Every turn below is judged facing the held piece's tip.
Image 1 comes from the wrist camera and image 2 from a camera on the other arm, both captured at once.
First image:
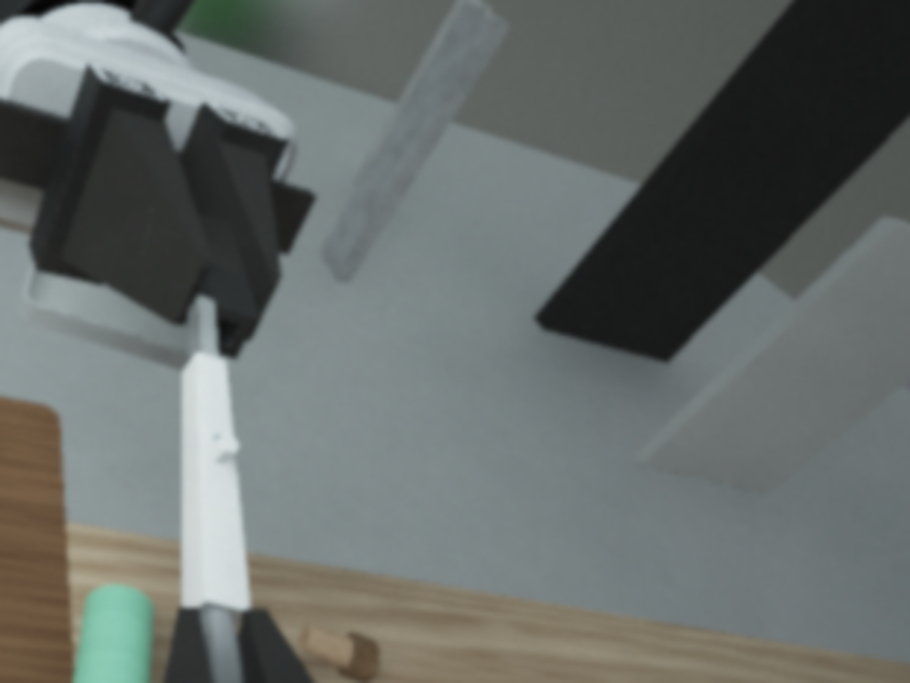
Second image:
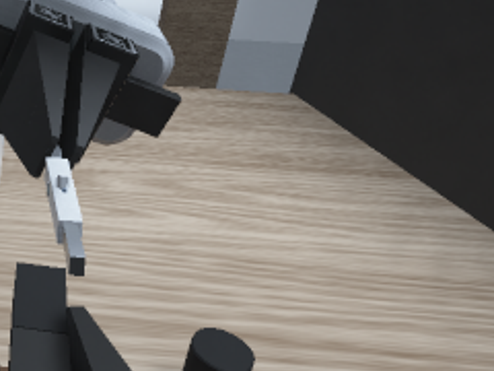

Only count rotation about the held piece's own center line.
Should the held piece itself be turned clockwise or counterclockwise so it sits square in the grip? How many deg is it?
clockwise, 20 deg
